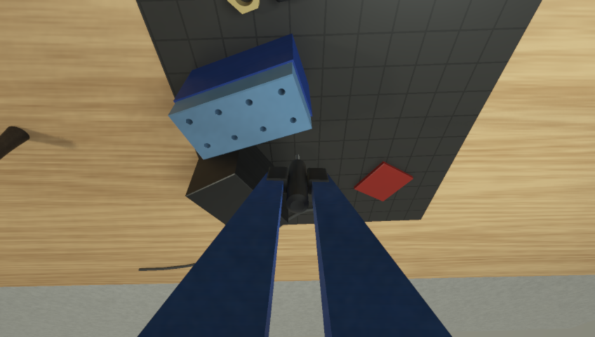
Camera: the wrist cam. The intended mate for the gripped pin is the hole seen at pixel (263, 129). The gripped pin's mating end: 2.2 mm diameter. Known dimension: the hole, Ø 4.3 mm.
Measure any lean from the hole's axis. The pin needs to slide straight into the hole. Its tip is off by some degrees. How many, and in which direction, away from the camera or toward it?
20 degrees, away from the camera.

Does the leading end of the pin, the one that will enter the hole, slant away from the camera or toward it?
away

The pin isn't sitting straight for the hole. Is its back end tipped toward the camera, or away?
Toward

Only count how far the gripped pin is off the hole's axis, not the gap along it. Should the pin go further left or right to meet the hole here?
left

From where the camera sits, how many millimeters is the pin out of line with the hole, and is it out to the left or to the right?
22.9 mm, to the right

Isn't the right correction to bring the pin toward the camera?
Yes

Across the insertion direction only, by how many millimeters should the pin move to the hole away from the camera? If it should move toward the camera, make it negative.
-13.2 mm

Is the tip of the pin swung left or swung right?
It's swung right.

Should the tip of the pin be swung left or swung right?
It should be swung left.
